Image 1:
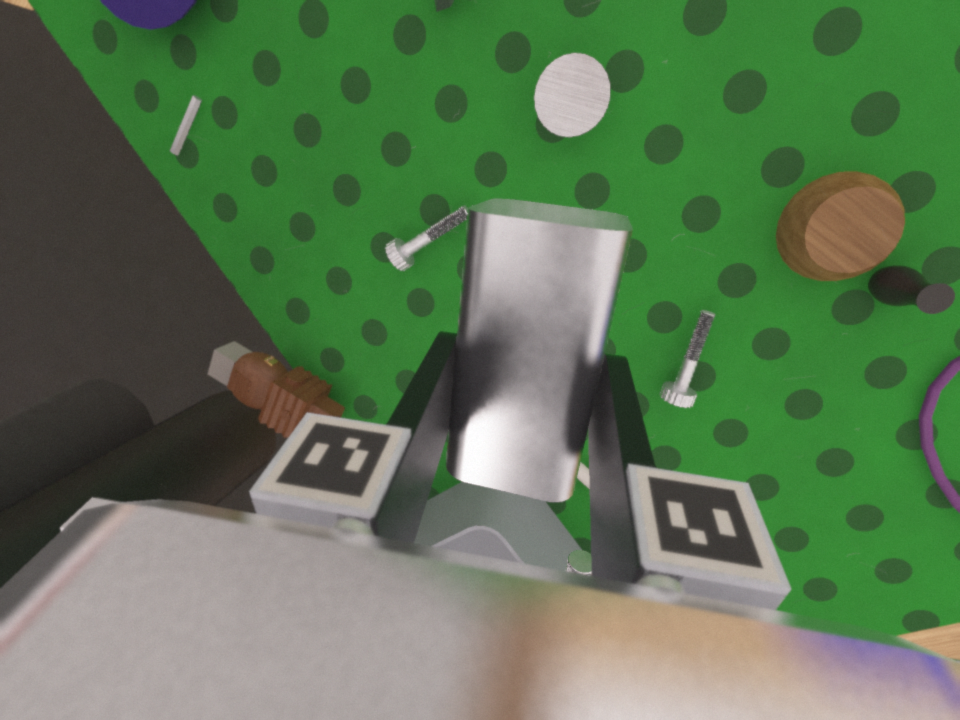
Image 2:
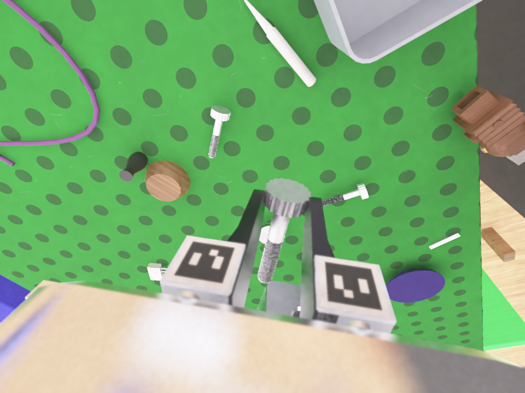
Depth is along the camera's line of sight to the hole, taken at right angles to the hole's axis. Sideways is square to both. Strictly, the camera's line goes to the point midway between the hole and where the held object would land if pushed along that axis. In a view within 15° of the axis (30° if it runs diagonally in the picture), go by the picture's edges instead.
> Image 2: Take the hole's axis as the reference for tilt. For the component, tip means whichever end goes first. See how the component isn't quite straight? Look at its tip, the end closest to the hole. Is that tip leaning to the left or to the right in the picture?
Right
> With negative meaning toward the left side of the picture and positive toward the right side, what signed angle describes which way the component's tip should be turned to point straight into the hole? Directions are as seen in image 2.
-3.7°
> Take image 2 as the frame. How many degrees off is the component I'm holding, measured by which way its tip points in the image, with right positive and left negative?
3.7°
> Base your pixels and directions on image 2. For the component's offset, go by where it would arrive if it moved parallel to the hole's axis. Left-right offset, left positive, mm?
26.4 mm
